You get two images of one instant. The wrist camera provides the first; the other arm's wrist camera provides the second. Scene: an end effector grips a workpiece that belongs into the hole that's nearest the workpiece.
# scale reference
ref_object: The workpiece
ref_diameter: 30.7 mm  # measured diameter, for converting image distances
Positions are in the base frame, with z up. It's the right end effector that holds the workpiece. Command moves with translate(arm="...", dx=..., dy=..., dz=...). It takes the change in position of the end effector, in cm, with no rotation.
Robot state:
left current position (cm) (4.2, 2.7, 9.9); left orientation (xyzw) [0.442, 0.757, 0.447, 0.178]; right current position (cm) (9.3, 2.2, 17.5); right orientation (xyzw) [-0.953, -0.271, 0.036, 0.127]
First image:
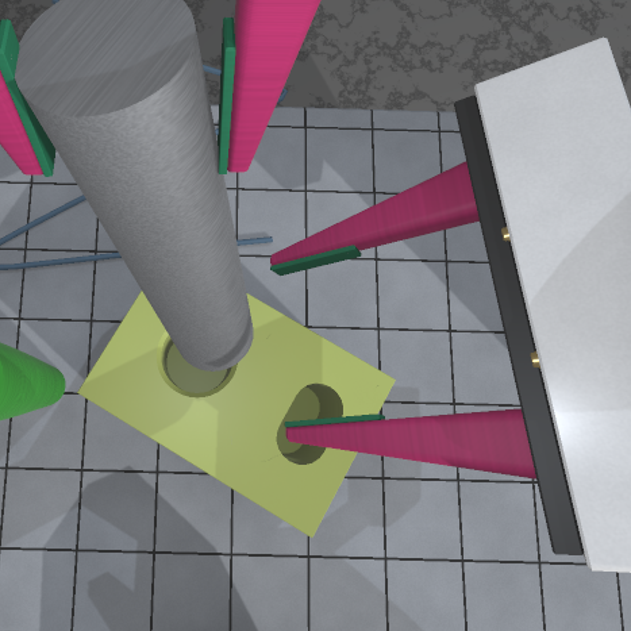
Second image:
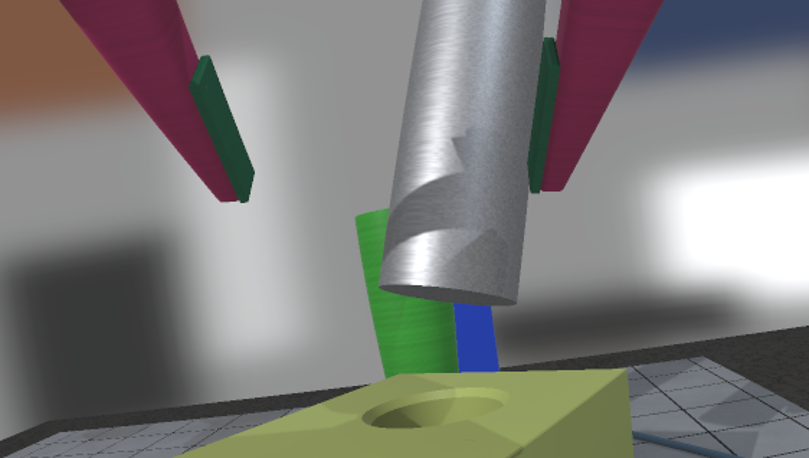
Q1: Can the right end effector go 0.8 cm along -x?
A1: translate(arm="right", dx=-0.8, dy=0.0, dz=0.0)
